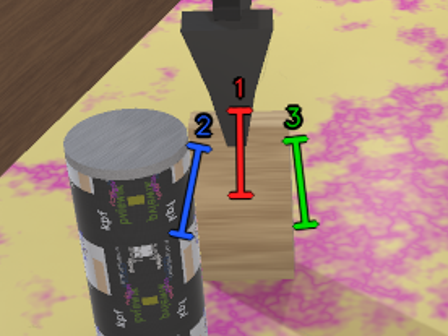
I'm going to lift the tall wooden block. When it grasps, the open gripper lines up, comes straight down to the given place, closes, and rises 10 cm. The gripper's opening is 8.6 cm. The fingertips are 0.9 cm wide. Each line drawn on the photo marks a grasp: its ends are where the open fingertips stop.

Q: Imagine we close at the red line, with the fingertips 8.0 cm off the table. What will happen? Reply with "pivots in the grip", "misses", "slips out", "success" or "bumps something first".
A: success
